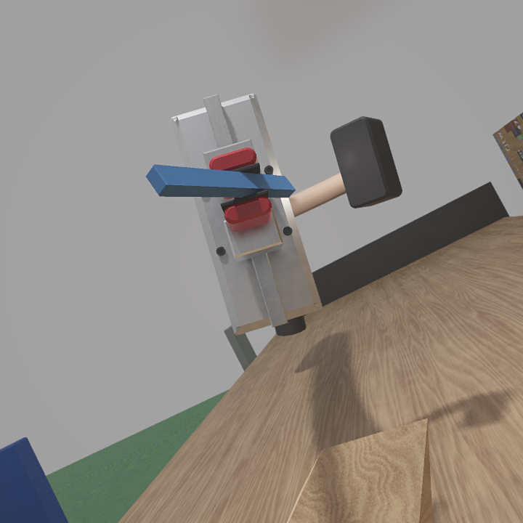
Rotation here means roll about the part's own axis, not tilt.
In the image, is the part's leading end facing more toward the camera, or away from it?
Toward

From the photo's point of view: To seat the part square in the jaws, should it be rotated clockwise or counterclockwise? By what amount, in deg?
22 degrees clockwise

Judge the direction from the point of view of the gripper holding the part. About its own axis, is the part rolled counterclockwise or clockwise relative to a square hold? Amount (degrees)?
22 degrees clockwise
